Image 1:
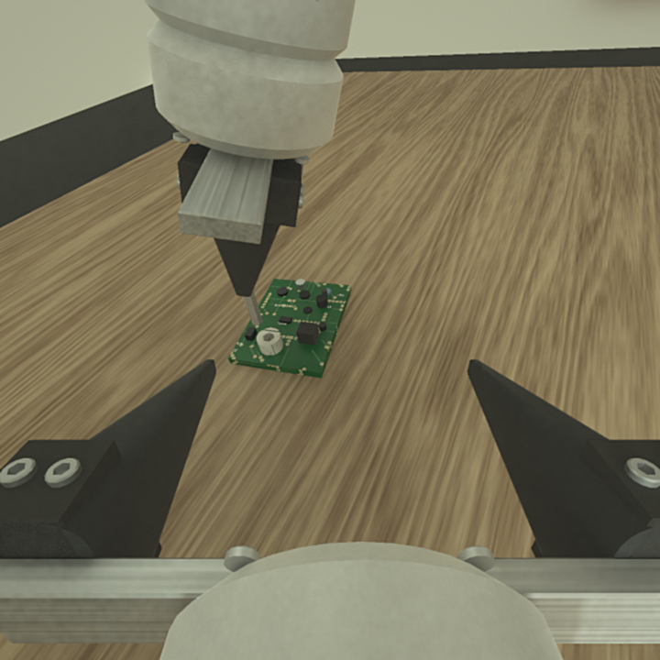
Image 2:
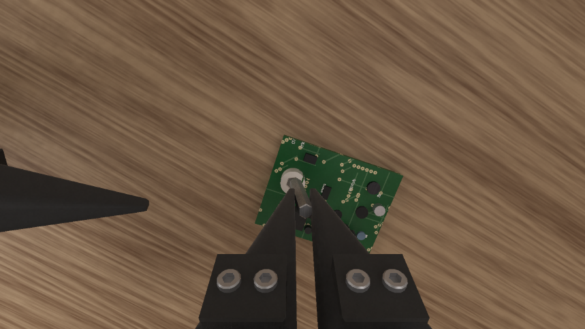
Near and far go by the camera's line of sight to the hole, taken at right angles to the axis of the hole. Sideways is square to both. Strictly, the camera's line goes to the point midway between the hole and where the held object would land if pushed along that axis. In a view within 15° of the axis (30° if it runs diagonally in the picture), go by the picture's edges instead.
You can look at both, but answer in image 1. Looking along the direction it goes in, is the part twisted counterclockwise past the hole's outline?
Yes.
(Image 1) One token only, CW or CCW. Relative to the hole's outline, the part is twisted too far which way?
CCW
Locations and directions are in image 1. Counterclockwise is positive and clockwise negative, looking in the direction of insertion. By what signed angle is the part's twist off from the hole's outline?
+16°
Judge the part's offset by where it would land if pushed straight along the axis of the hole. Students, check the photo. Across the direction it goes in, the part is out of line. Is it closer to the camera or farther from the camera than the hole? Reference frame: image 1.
Farther
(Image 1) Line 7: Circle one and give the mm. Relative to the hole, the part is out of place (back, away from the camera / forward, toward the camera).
Back, away from the camera, 2 mm
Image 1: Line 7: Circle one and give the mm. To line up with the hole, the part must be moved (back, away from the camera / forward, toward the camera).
Forward, toward the camera, 2 mm
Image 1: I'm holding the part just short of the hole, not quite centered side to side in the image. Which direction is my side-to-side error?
Leftward.
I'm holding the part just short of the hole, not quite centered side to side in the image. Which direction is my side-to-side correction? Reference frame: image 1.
Rightward.
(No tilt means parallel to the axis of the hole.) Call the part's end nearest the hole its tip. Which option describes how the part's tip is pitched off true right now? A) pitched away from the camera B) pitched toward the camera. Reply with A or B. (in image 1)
B
